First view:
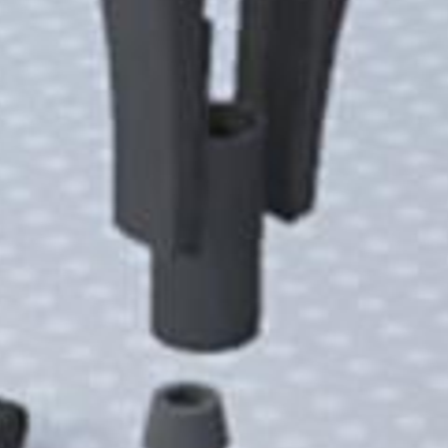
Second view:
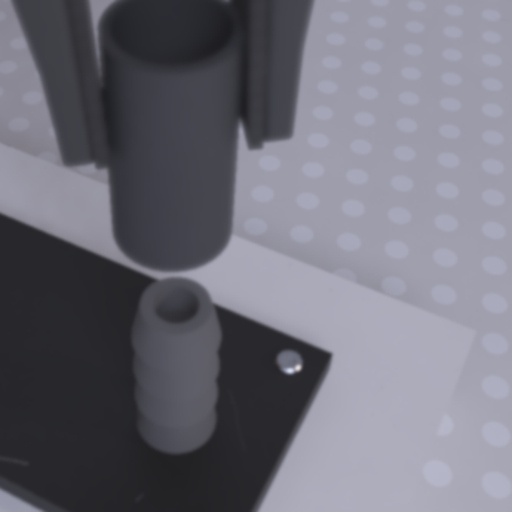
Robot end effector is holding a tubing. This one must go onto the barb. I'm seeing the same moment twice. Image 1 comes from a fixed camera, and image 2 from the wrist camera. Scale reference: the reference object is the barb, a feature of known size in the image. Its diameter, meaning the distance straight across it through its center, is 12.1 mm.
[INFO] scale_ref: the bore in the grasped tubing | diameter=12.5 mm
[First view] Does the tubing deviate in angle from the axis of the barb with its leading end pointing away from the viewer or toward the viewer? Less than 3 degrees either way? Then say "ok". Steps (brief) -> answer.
Leading end at [205, 330]
20 mm back along its center line: [208, 191]
If it were straight, that would be at [208, 191]
The difference has a component of 0.0 px toward the viewer
At about 3.24 px/mm, that's 0.0 / 3.24 = 0.0 mm
Its upper end leans asin(0.0 / 20) = 0° that way
So: ok
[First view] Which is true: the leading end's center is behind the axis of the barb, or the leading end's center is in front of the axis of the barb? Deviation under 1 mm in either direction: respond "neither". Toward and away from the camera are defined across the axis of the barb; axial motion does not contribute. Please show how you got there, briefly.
The first view: leading end at [205, 330], barb at [186, 397]
The second view: leading end at [172, 227], barb at [176, 304]
Let g be the gap along the axis, d the offset away from the first view's camera, and s the offset to the right in the first view
s ≈ 2.4 mm
In the first view it looks 8.7 mm out along the axis: 0.89 g + 0.46 d = 8.7
In the second view it looks 9.5 mm out along the axis: 0.61 g - 0.66 d + 0.44 s = 9.5
Solving: g = 11.1 mm, d = -2.5 mm
So: In front
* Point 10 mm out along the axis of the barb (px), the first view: [187, 329]
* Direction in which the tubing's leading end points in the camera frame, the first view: [-0.04, 0.95, 0.32]
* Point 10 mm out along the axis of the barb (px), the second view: [176, 254]
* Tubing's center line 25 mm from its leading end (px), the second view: [171, 66]
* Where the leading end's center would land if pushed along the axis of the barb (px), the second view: [172, 283]
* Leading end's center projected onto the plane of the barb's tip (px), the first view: [204, 406]
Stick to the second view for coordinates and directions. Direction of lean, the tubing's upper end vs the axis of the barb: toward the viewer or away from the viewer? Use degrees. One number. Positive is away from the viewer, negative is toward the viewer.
0
